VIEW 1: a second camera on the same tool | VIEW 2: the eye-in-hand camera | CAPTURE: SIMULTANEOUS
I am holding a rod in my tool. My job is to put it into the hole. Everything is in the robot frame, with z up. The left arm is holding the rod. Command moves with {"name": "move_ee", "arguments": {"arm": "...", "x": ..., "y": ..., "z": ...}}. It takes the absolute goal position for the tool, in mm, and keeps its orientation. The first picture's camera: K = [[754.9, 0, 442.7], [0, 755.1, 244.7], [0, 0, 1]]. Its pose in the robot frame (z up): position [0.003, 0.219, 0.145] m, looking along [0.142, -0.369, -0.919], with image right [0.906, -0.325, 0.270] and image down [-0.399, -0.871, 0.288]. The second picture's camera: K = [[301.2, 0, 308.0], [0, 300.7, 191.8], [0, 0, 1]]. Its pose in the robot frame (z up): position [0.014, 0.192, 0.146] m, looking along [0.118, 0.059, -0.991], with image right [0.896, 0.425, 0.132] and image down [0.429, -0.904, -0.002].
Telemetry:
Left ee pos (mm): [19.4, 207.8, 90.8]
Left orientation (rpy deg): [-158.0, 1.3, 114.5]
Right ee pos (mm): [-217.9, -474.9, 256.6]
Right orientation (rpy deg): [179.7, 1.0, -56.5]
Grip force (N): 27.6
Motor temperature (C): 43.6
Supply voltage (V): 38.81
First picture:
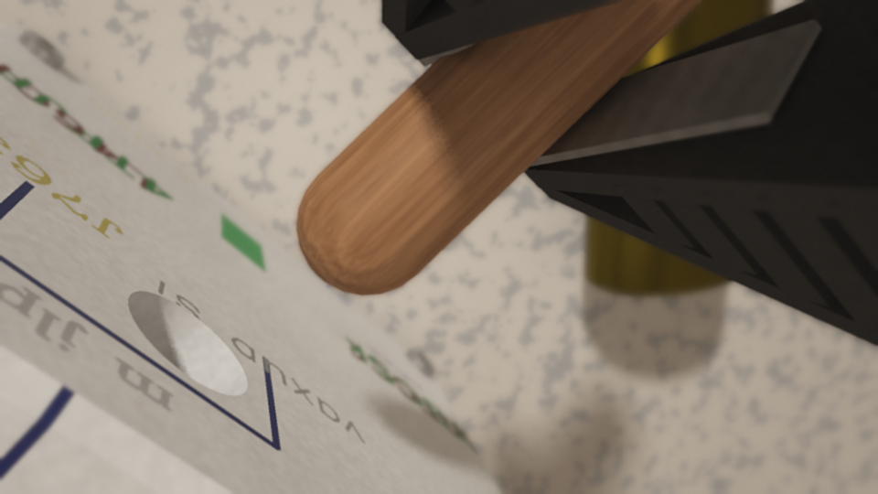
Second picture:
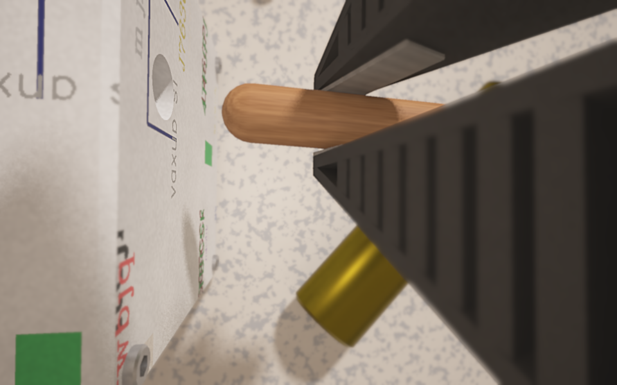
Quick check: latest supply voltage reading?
38.81 V
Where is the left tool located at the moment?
[19.4, 207.8, 90.8]
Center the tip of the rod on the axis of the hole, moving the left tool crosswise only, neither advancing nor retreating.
{"name": "move_ee", "arguments": {"arm": "left", "x": 18.1, "y": 210.7, "z": 90.8}}
